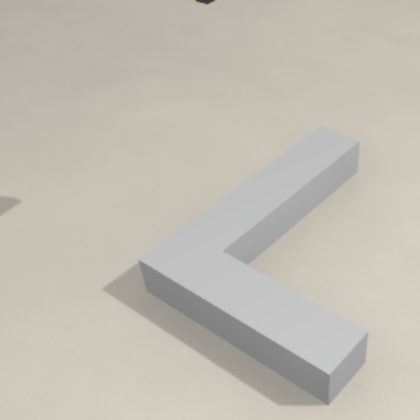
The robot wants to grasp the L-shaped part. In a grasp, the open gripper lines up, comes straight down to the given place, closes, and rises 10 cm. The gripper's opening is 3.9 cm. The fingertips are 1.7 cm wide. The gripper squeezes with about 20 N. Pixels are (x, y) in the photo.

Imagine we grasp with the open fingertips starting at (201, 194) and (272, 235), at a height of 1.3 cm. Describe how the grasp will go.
It's held firmly, and lifts cleanly.
